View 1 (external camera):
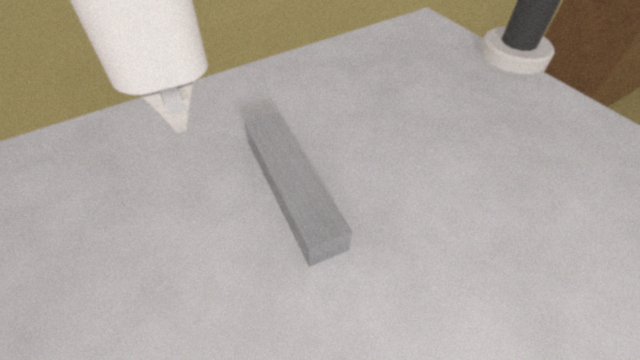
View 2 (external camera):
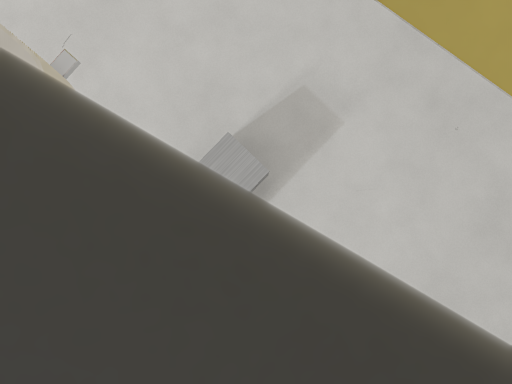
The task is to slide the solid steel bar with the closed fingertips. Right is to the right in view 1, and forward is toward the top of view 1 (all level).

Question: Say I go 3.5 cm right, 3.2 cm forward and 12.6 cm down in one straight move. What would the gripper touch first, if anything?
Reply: The table
